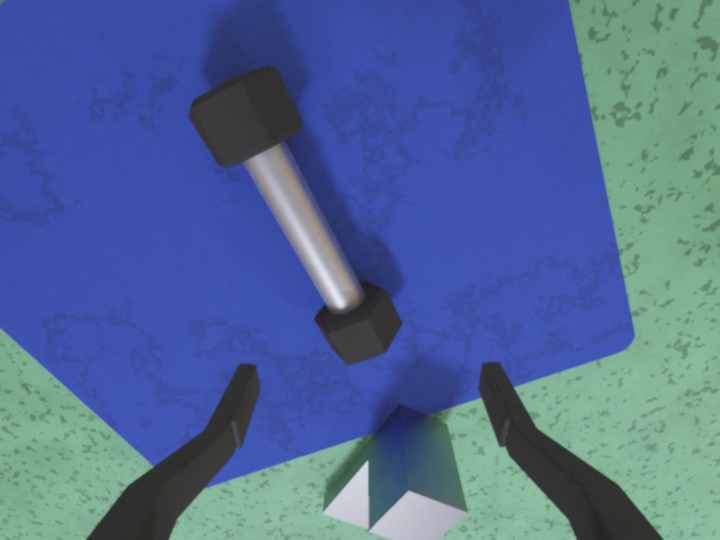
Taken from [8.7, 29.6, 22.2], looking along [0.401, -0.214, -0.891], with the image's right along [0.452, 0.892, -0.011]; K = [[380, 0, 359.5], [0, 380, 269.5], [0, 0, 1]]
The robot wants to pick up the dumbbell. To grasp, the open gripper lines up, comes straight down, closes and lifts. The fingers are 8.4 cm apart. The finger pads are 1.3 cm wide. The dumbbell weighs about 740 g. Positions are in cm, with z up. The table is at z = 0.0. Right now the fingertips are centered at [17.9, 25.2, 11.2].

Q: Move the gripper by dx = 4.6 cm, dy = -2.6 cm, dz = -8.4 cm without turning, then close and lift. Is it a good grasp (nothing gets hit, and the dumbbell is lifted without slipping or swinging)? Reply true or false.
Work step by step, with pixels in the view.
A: Open fingertips: [297, 347] and [428, 346]
Their height above the table: 2.8 cm
Way in: clear.
The fingers overlap it by 1.6 cm from their tips.
They meet a corner or a slope.
That's too steep for friction to hold.
Answer: false

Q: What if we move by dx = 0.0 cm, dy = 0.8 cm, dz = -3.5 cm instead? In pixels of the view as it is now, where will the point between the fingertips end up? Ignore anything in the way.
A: [383, 316]

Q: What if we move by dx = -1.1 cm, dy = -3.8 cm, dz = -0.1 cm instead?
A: [268, 387]

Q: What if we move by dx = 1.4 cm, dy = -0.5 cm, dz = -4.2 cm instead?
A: [370, 338]

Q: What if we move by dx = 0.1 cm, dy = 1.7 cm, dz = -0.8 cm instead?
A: [409, 348]

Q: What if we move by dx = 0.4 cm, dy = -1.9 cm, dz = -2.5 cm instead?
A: [335, 357]

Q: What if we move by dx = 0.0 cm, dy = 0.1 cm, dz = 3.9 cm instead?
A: [372, 471]

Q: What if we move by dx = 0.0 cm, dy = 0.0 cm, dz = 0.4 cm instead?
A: [368, 384]
